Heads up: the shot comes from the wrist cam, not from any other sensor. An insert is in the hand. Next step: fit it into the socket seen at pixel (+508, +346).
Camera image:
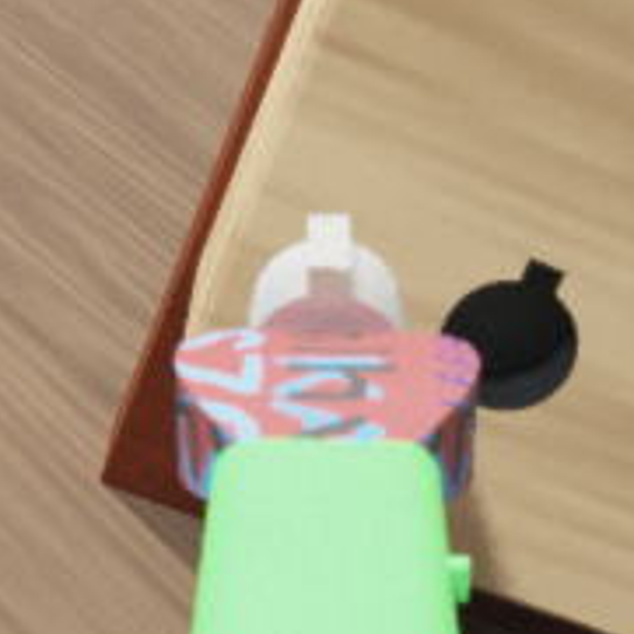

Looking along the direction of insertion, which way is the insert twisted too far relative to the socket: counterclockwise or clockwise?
counterclockwise
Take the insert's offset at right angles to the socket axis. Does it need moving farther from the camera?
Yes.
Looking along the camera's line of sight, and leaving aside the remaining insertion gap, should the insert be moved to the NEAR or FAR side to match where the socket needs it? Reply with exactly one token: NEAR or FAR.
FAR
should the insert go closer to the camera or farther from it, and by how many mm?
farther from the camera, 10 mm
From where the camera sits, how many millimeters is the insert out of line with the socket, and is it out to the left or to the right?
15 mm, to the left
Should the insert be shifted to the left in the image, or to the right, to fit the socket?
It should be shifted to the right.
